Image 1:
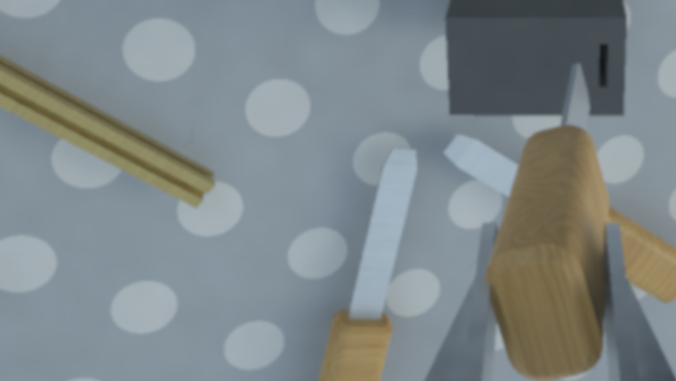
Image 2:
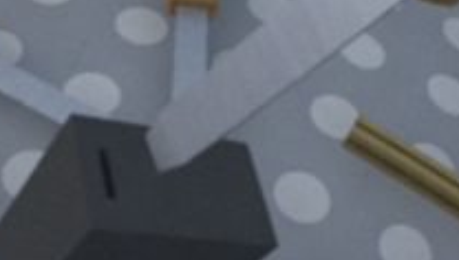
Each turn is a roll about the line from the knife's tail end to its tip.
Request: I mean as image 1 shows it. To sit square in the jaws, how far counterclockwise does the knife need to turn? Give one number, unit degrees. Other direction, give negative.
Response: -15

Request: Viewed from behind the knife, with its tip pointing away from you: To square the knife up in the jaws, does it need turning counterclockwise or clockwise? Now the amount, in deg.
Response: 15 deg clockwise

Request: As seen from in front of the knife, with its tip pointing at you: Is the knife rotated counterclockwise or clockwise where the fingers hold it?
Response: clockwise

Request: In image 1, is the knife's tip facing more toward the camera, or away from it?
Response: away

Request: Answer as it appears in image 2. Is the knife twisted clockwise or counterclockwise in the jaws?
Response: counterclockwise
